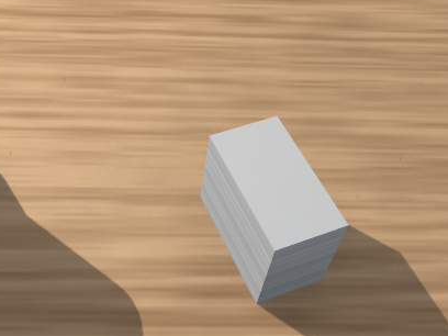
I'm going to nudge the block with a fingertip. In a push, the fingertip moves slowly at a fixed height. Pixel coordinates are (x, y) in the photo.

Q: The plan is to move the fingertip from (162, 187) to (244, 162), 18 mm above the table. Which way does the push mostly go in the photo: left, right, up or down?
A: right

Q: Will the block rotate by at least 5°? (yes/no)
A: yes
